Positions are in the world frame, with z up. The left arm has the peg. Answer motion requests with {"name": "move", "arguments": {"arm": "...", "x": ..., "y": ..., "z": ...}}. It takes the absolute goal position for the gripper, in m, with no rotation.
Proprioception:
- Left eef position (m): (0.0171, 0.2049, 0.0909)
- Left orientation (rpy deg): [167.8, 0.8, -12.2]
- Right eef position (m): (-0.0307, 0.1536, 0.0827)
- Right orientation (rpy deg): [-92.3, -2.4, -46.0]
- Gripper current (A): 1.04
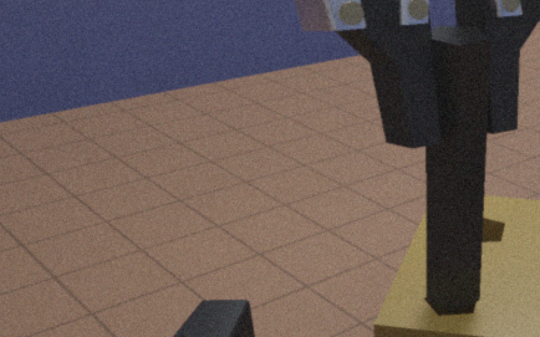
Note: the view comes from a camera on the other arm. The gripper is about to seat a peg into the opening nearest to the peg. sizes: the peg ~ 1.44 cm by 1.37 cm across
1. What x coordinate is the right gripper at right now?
-0.0307
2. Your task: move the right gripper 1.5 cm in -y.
{"name": "move", "arguments": {"arm": "right", "x": -0.0307, "y": 0.1386, "z": 0.0827}}
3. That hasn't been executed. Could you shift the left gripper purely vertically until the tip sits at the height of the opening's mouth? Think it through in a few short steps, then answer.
Now at (0.0171, 0.2049, 0.0909)
Move by (0.0000, 0.0000, -0.0021)
x: 0.0171 + 0.0000 = 0.0171
y: 0.2049 + 0.0000 = 0.2049
z: 0.0909 - 0.0021 = 0.0888
Answer: {"name": "move", "arguments": {"arm": "left", "x": 0.0171, "y": 0.2049, "z": 0.0888}}
